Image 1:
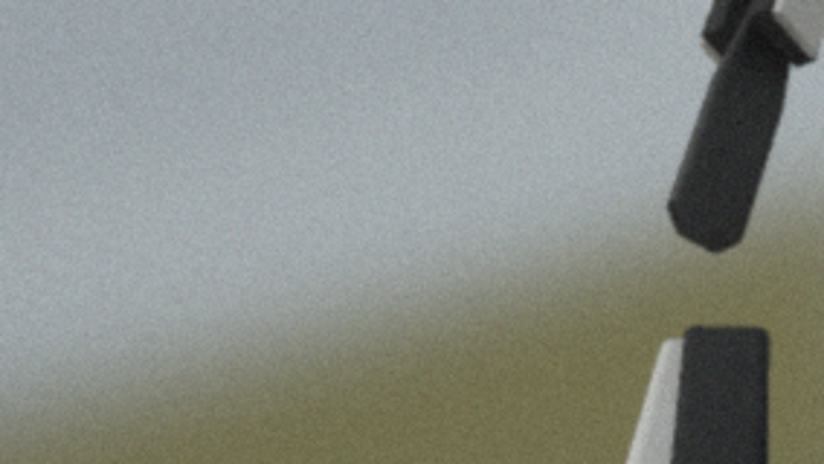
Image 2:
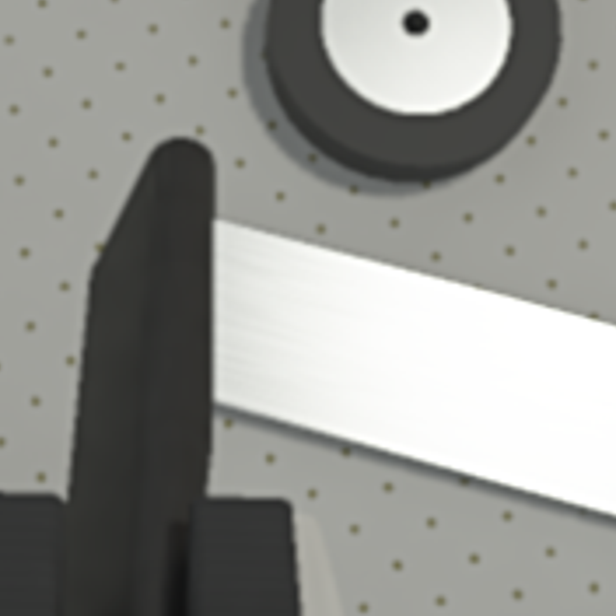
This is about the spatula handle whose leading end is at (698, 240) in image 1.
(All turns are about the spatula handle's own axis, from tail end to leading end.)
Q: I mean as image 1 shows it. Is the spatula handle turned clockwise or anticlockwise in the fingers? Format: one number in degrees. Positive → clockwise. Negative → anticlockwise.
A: -22

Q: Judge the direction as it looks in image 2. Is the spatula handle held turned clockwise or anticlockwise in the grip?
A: Clockwise

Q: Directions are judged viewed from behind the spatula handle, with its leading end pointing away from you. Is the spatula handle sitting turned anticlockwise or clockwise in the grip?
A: Clockwise

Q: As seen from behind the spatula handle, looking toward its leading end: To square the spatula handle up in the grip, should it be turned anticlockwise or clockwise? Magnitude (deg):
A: 22° anticlockwise
